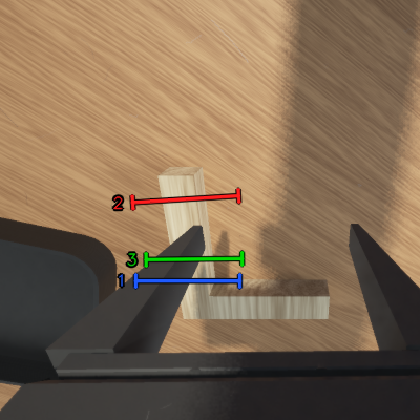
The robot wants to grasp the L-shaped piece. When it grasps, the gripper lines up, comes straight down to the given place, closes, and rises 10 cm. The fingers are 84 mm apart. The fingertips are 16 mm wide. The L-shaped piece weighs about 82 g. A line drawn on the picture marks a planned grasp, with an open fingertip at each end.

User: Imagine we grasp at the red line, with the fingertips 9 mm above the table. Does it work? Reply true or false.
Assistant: true
